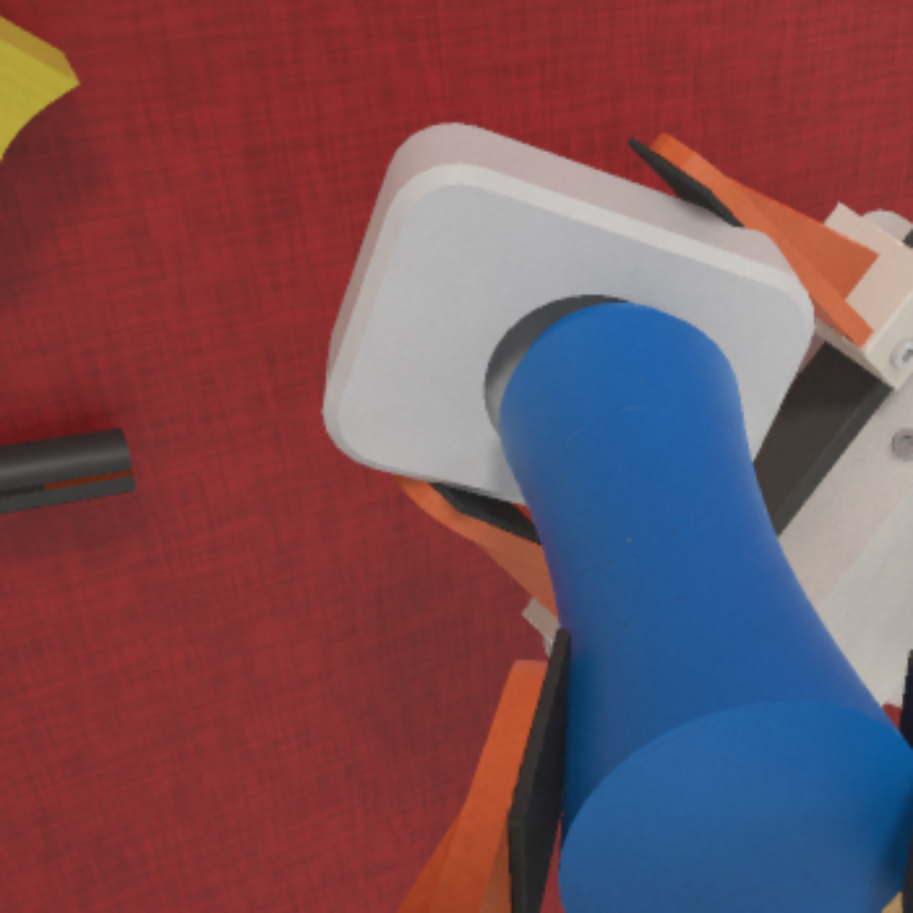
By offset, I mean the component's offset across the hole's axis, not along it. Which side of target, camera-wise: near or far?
Far.
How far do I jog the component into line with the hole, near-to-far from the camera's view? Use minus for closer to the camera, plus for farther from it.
-0.8 mm
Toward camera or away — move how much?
0.8 mm toward the camera.
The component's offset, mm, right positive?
2.7 mm
